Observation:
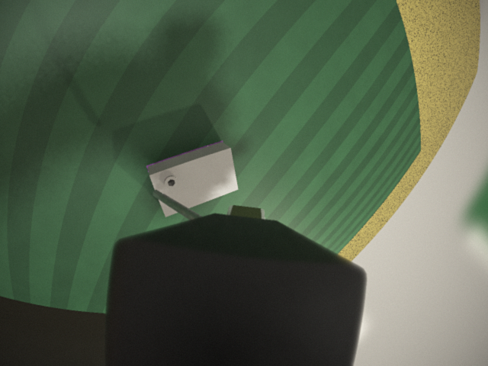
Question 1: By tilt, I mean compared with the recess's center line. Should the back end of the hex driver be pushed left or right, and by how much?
Left, 22°

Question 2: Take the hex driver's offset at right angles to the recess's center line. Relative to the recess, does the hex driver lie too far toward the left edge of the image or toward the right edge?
It lies too far toward the left edge.

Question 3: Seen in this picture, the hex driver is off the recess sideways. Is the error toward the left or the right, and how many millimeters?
Toward the left, 13.1 mm

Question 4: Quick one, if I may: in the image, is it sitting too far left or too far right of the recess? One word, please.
left
